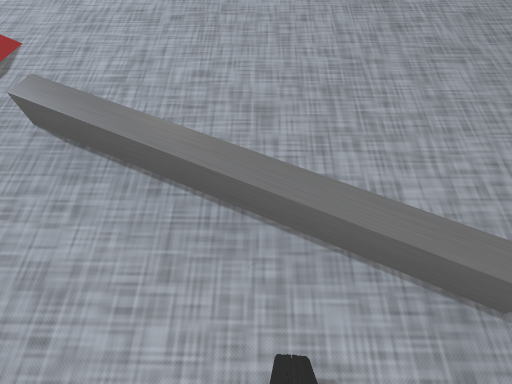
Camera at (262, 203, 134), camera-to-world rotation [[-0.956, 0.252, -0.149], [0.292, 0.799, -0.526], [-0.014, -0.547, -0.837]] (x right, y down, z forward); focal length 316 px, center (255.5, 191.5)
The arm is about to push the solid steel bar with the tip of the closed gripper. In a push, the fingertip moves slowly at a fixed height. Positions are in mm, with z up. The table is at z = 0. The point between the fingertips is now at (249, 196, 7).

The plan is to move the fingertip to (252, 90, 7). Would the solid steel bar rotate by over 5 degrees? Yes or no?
No
